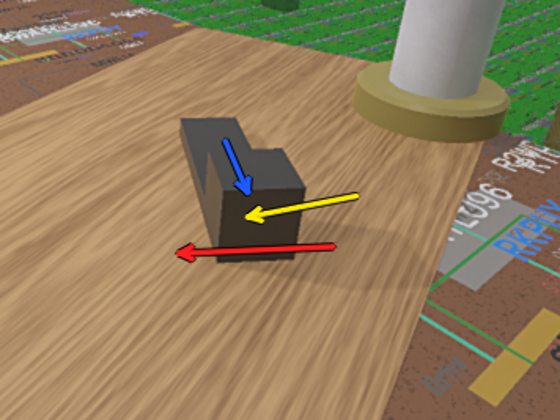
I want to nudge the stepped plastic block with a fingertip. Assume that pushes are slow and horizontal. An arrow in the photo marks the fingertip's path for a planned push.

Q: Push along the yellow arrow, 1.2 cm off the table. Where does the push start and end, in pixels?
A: From [356, 195] to [248, 216]

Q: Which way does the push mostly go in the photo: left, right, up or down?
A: left

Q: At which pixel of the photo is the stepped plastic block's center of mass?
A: [236, 182]

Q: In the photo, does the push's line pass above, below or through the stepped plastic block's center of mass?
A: Below it

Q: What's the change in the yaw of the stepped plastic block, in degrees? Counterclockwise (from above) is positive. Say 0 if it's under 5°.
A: -24
